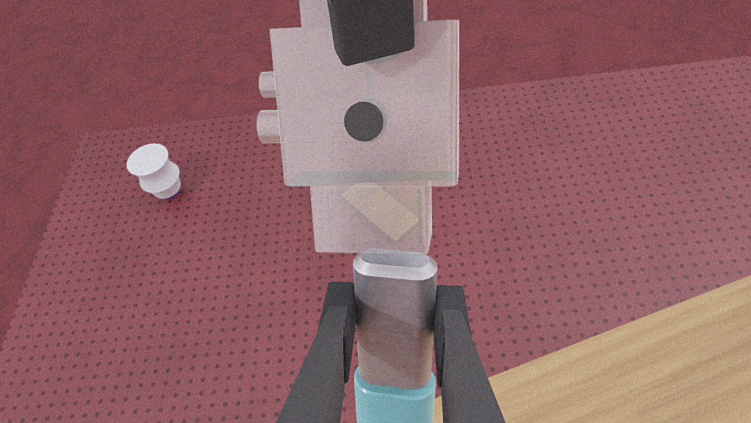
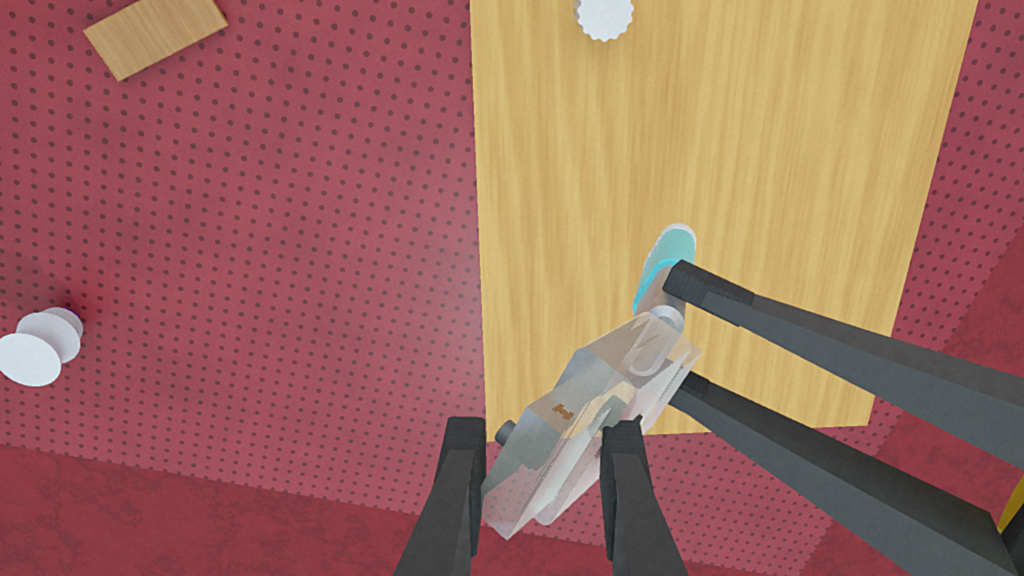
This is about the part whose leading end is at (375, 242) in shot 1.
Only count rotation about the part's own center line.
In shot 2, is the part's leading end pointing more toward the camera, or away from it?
away
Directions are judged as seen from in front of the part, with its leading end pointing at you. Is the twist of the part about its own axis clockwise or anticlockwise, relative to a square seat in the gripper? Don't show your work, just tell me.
anticlockwise
